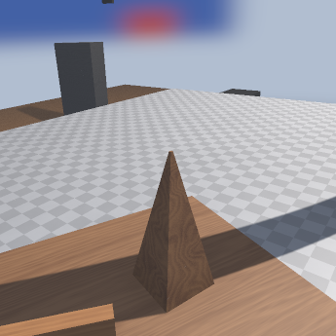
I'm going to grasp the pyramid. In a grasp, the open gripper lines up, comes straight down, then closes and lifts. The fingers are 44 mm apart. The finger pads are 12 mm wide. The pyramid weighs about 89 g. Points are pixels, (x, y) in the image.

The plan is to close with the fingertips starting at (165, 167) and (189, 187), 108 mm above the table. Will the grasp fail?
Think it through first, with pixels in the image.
Way in: clear.
The fingers overlap it by 24 mm from their tips.
Width at the pads: 13 mm
Once gripped, the pads press on it about 15° from head-on.
Weight: about 89 g
Center of mass: (172, 249), 3 mm horizontally from the middle of where it's gripped
The pads can hold that.
Answer: No
